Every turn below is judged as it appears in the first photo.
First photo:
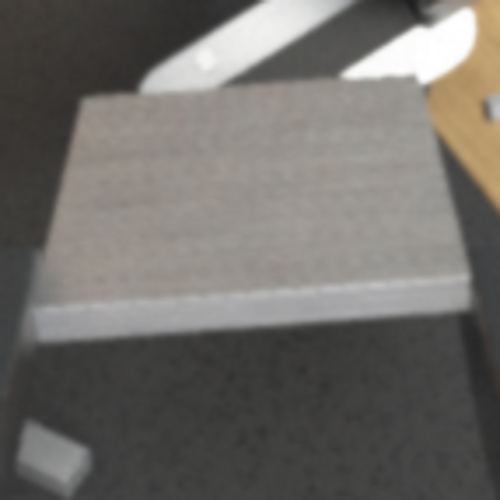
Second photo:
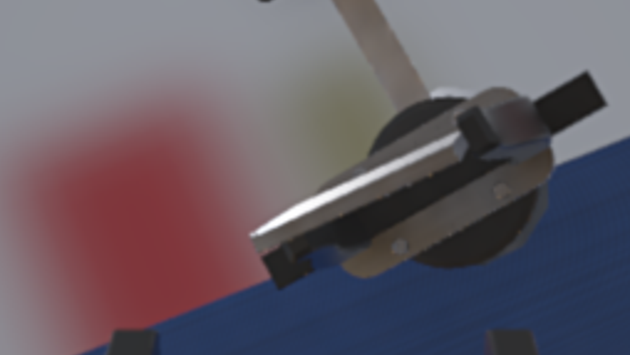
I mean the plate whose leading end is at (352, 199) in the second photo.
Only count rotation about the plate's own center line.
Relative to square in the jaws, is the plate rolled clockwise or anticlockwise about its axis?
anticlockwise

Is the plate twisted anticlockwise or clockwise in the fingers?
anticlockwise
